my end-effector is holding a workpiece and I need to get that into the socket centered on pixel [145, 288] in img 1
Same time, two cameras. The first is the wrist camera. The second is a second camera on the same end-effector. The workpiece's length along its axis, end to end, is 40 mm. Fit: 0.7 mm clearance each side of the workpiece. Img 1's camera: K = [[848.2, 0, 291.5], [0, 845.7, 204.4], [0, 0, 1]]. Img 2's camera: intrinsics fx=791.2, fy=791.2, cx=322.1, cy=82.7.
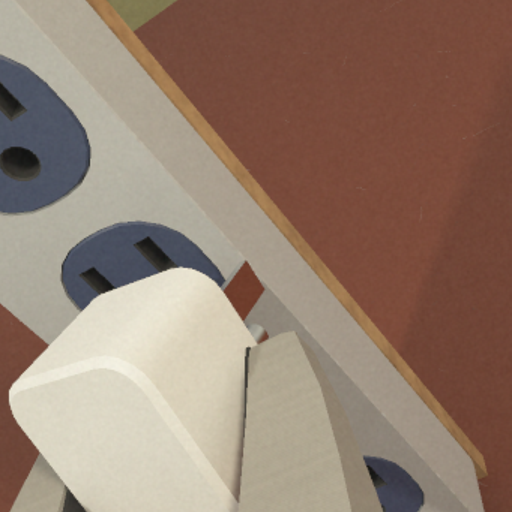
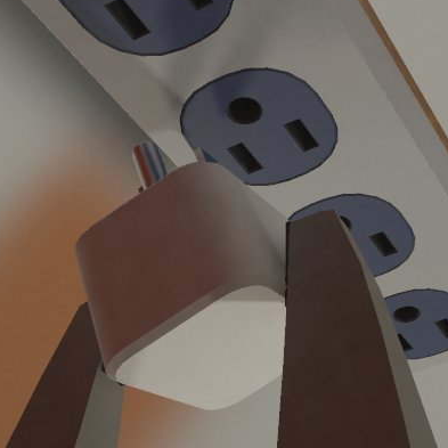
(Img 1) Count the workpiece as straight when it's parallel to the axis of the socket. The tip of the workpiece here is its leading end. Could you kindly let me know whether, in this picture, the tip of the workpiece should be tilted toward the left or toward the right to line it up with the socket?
The tip should be tilted toward the left.

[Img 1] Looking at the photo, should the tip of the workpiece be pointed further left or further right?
It should be pointed further left.

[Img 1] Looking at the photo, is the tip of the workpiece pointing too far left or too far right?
It's pointing too far right.

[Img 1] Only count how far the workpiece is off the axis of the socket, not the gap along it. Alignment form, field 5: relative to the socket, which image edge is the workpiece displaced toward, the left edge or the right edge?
Right edge

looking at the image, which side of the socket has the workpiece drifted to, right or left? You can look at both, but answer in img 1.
right

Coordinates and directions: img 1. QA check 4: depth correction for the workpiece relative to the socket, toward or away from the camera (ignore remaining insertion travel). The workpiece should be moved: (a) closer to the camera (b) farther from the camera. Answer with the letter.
b

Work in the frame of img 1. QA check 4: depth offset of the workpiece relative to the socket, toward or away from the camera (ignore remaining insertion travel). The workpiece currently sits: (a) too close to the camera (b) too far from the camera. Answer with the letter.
a

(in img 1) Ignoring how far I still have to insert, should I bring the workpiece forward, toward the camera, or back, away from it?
I should bring it back.

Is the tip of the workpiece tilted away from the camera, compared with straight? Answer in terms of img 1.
Yes
